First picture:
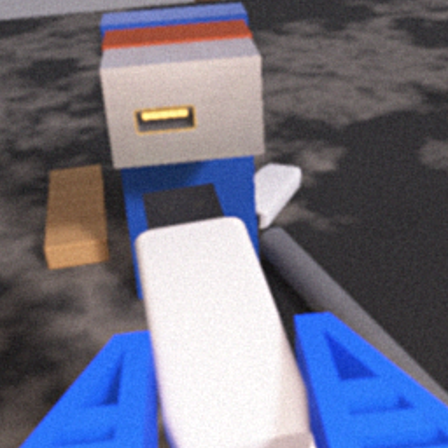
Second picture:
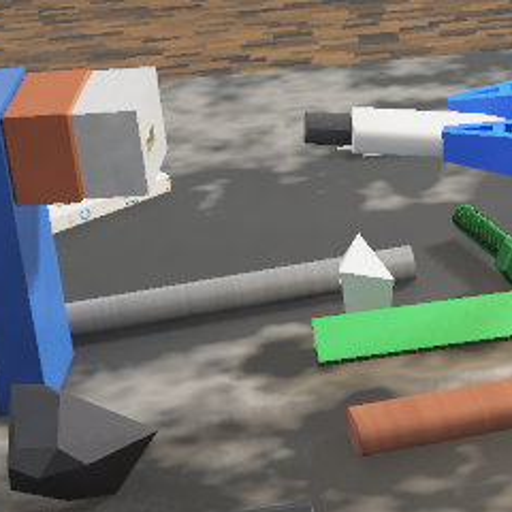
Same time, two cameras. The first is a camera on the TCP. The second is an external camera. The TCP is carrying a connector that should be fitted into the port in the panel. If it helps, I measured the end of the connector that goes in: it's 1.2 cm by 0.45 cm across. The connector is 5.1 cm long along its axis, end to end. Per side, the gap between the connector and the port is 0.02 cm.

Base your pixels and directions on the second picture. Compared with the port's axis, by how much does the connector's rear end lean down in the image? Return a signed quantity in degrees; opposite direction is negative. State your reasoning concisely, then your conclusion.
Tip at (304, 127)
30 mm back along its center line: (421, 133)
If it were straight, that would be at (421, 119)
The difference has a component of 13.6 px down in the image
At about 3.96 px/mm, that's 13.6 / 3.96 = 3.4 mm
Its rear end leans asin(3.4 / 30) = 7° that way, so its tip points up in the image
Answer: 7

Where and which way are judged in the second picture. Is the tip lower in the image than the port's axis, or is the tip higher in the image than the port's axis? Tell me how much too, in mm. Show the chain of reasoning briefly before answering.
Tip at (304, 127), port at (150, 139)
Gap along the axis ≈ 39.6 mm
Pushed straight in, it lands at (151, 137)
Its miss has a component of 1.9 px up in the image
Scale that way ≈ 3.96 px/mm
Offset = 1.9 / 3.96 = 0.5 mm
Answer: 0.5 mm higher

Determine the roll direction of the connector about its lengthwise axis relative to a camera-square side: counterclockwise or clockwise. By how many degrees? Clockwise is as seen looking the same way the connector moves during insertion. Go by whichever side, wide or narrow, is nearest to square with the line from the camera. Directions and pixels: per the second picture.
21 degrees counterclockwise

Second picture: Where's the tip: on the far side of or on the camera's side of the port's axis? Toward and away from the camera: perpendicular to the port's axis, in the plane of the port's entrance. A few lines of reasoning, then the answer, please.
The second picture: tip at (304, 127), port at (150, 139)
The first picture: tip at (179, 198), port at (165, 119)
Let g be the gap along the axis, d the offset away from the second picture's camera, and s the offset downward in the second picture
s ≈ -0.5 mm
In the second picture it looks 39.2 mm out along the axis: 0.98 g + 0.18 d = 39.2
In the first picture it looks 1.3 mm across the axis (right is positive): 0.95 d - 0.3 s = 1.3
Solving: g = 39.8 mm, d = 1.2 mm
Answer: Far side

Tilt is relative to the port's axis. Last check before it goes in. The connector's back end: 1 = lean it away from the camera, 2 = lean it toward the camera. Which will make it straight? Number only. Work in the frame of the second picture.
2

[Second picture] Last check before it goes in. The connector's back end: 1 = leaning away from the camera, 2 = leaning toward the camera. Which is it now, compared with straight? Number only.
1
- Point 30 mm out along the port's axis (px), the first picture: (169, 175)
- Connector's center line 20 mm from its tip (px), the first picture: (199, 275)
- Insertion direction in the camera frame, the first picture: [-0.10, -0.45, 0.89]
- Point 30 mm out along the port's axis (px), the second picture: (266, 131)
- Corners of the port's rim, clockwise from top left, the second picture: (152, 122), (155, 140), (148, 157), (145, 138)
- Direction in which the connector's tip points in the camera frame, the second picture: [-0.99, -0.03, -0.10]
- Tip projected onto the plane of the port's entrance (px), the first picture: (171, 118)

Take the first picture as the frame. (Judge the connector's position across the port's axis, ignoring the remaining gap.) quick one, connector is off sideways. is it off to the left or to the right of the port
to the right

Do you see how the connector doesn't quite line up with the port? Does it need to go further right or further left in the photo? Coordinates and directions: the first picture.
It needs to go further left.
